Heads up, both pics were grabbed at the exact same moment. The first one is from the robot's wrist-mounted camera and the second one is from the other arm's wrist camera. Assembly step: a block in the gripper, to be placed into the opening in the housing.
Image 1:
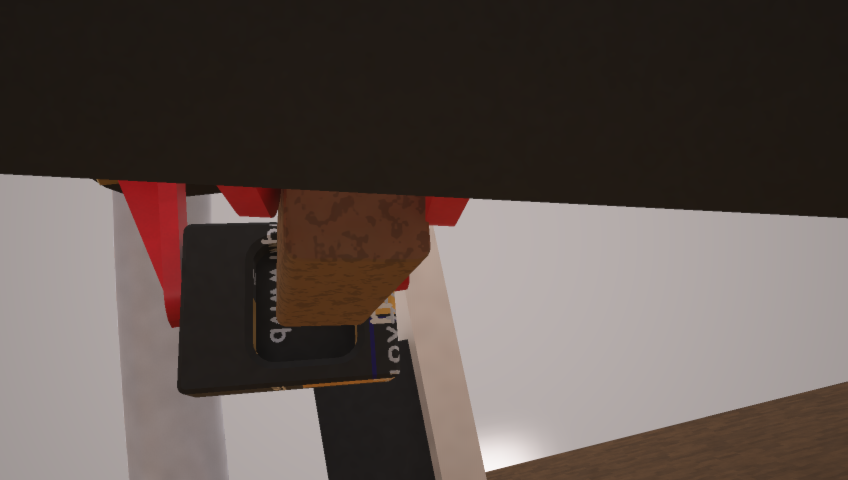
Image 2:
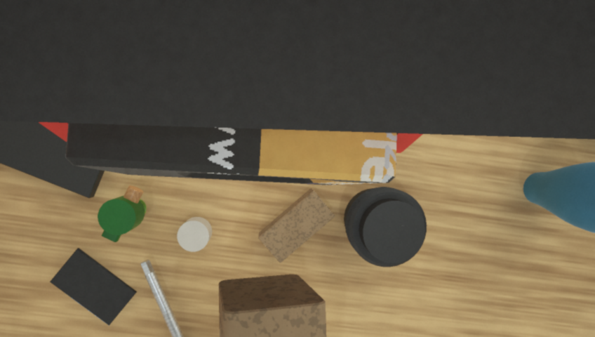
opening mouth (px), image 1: [304, 297]
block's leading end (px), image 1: [322, 270]
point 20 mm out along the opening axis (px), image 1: [303, 280]
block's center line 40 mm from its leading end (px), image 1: [342, 213]
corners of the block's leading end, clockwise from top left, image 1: [277, 216], [363, 218], [367, 324], [275, 327]
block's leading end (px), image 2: [266, 289]
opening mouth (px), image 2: [253, 178]
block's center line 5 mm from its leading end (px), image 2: [267, 311]
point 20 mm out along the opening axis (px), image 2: [248, 263]
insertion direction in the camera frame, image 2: [0.05, -1.00, 0.06]
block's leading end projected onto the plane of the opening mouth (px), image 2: [272, 179]
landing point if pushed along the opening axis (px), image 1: [320, 294]
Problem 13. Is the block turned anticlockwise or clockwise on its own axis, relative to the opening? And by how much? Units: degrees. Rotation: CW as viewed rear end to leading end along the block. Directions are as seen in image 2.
clockwise, 1.3°
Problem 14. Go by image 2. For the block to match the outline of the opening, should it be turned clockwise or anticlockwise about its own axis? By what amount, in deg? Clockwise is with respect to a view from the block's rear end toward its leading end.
anticlockwise, 1.3°
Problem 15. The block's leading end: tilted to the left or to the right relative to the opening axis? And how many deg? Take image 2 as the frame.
left, 4.4°
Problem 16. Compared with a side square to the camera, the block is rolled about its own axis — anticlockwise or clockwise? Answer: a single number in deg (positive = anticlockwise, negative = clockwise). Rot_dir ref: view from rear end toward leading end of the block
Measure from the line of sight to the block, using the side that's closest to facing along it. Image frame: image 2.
-8.7
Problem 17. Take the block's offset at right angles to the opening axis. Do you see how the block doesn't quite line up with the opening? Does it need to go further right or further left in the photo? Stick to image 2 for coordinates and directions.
It needs to go further left.
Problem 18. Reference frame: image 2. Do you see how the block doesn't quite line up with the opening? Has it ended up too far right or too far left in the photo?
It's ended up too far right.
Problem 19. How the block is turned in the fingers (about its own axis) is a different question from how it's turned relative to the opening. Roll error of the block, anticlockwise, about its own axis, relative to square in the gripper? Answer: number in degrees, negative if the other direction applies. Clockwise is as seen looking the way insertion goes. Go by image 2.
+4.9
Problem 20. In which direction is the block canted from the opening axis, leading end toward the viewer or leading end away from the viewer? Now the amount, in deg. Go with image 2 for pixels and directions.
toward, 1.4°
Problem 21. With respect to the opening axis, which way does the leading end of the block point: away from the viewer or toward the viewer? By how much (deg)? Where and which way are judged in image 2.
toward, 1.4°
